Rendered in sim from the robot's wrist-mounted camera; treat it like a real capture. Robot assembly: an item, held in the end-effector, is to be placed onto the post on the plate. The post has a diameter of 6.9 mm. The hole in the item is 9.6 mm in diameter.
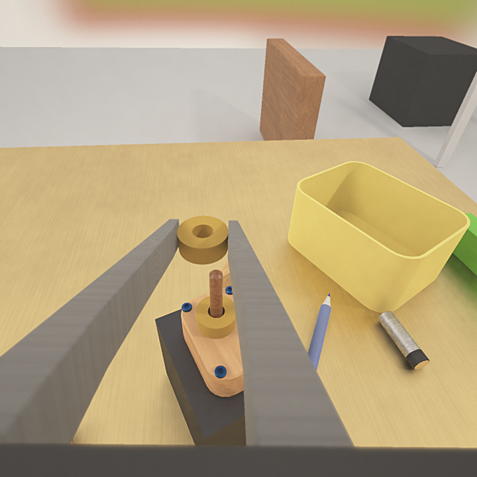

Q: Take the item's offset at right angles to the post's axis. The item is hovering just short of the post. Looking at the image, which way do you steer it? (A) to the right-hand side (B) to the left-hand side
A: A
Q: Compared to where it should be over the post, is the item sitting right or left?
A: left
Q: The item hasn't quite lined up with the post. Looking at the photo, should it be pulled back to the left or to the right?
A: It should be pulled back to the right.
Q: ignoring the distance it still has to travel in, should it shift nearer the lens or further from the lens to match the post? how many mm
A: nearer the lens, 2.1 mm
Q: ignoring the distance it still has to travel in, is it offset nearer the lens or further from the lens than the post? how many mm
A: further from the lens, 2.1 mm
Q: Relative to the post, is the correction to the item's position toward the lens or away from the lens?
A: Toward the lens
